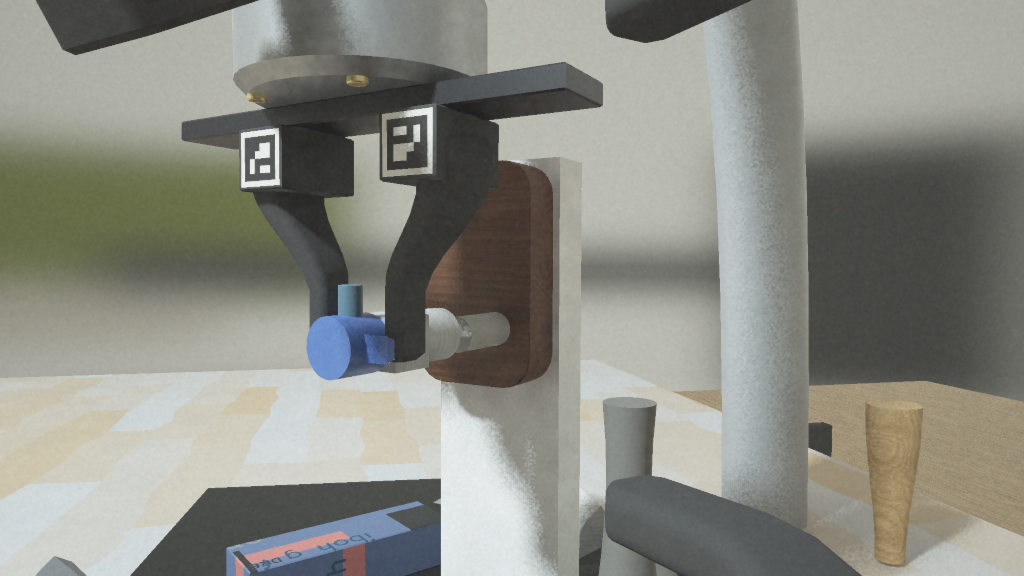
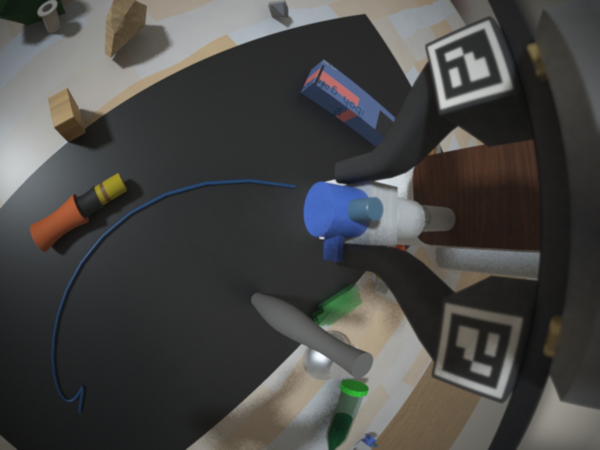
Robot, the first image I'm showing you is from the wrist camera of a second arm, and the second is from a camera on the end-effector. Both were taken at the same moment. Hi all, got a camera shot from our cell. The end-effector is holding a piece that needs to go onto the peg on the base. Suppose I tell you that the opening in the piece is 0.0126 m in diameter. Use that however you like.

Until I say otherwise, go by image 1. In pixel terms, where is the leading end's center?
(440, 333)
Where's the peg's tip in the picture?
(456, 334)
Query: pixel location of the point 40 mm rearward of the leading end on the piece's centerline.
(343, 346)
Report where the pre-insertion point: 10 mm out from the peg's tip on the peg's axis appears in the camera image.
(438, 337)
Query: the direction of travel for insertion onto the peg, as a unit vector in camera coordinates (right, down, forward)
[0.51, -0.03, 0.86]
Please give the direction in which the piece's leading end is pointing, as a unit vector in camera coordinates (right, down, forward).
[0.56, -0.03, 0.83]
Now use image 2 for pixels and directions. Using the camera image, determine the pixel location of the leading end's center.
(409, 219)
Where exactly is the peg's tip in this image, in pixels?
(420, 218)
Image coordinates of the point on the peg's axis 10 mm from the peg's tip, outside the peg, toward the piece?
(406, 217)
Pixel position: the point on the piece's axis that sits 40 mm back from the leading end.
(332, 210)
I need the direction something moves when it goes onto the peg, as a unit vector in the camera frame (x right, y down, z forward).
[0.87, 0.00, 0.50]
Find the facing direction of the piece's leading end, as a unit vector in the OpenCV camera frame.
[0.86, 0.06, 0.50]
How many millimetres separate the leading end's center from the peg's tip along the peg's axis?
10.0 mm
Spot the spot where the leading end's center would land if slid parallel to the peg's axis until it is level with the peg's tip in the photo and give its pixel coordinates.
(422, 220)
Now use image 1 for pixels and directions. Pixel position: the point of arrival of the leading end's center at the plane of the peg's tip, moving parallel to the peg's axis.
(458, 330)
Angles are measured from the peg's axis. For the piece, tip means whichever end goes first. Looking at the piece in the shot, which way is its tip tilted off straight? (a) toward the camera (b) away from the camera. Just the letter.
a
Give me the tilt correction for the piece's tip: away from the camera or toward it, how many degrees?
Away from the camera, 3°
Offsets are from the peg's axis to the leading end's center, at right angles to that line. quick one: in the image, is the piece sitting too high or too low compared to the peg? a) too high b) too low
a
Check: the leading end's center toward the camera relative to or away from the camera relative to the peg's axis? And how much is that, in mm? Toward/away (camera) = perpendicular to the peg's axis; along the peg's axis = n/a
Toward, 1.1 mm
